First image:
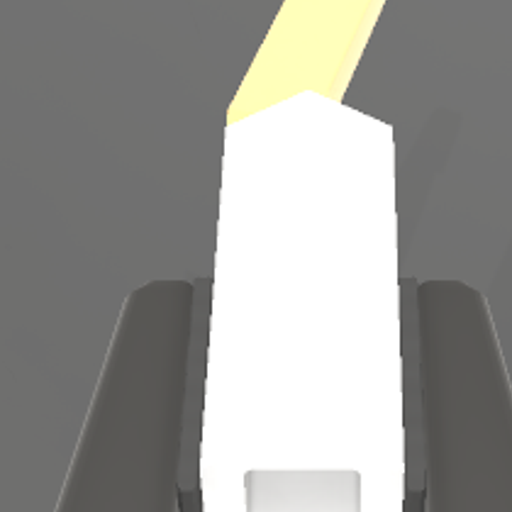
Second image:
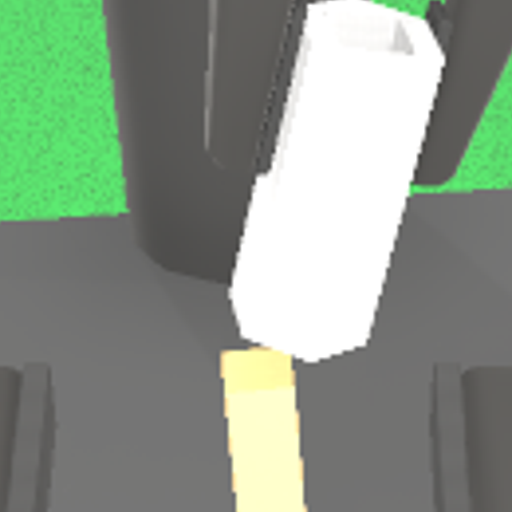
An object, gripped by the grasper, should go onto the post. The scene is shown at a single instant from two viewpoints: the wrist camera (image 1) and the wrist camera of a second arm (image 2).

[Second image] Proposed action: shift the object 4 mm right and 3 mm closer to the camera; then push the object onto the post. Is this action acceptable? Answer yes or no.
No. That move goes the wrong way. Swing the object's tail end 16° left, pivoting on its leading end. Turn it 7° clockwise, as seen from its tail end. Move the object 4 mm left and 3 mm closer to the camera. Then slide it straight on.
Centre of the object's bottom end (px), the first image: (310,159)
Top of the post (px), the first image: (265,149)
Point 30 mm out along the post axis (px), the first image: (117,456)
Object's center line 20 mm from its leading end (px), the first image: (305,372)
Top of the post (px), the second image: (257,369)
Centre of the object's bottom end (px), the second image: (296,321)
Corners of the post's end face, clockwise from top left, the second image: (221,352), (289,345), (294,387), (224,393)
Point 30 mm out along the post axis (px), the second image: (230,86)
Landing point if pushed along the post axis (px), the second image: (298,346)
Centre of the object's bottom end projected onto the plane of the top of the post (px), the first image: (321,134)
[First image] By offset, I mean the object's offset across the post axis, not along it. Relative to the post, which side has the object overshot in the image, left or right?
Right
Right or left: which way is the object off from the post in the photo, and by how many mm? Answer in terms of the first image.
Right, 3 mm
